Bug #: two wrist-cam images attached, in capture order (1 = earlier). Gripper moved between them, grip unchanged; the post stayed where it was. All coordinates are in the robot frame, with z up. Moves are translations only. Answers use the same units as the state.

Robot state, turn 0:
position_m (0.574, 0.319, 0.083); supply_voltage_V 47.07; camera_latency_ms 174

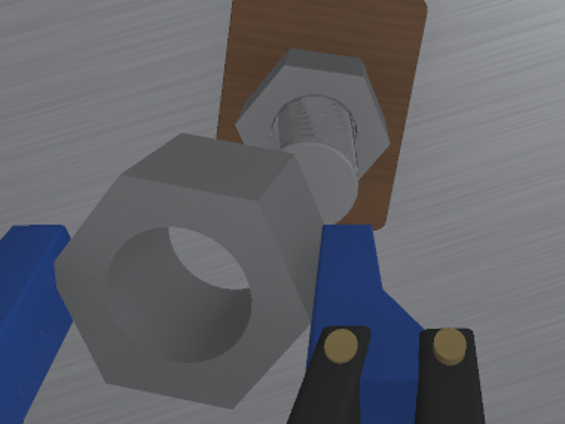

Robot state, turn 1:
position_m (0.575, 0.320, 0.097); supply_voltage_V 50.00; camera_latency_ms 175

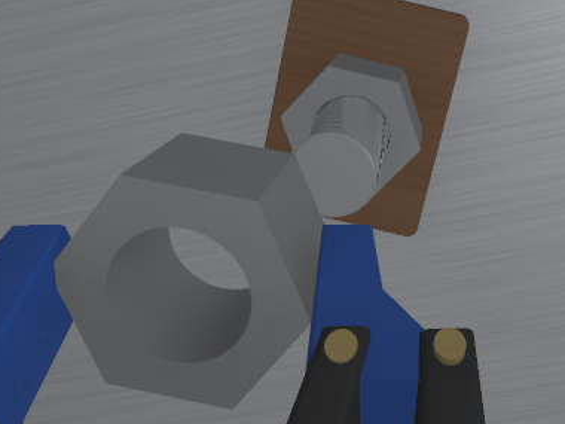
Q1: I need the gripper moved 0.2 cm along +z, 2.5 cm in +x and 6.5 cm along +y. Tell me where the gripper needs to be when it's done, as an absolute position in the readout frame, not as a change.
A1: (0.600, 0.385, 0.099)
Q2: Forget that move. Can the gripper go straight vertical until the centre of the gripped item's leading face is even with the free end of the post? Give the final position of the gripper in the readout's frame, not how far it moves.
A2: (0.575, 0.320, 0.066)
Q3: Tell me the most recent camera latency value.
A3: 175 ms
